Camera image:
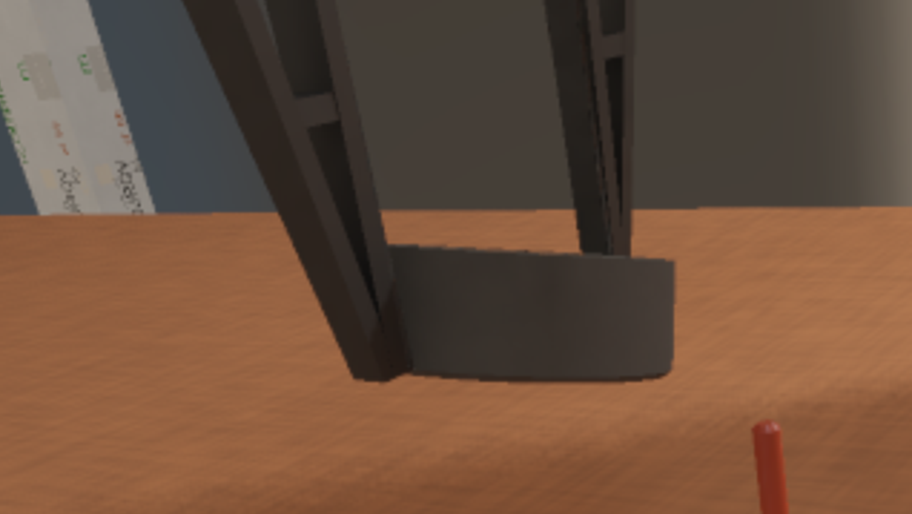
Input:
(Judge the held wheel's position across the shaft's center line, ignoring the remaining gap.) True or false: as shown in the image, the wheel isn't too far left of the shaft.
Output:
False

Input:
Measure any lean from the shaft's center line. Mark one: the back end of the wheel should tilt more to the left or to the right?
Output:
left

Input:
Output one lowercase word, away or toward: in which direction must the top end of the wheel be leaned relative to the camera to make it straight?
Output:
toward

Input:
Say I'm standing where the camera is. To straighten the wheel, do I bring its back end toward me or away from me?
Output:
Toward

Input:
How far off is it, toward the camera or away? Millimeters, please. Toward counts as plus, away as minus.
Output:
-14.4 mm
